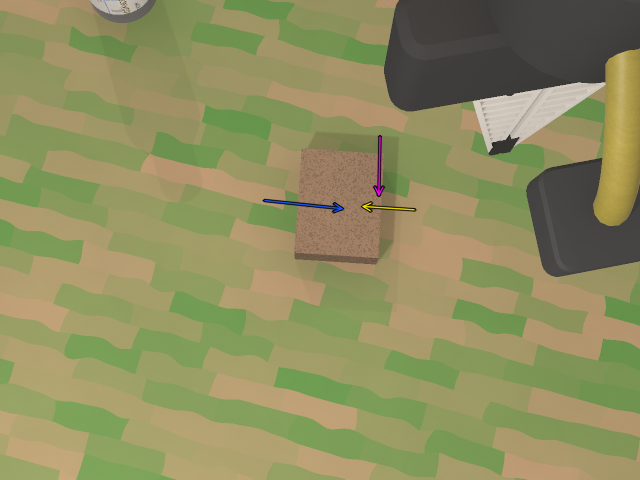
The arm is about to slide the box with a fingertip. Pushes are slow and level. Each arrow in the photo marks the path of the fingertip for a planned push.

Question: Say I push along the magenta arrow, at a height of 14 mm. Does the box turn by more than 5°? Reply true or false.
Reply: true
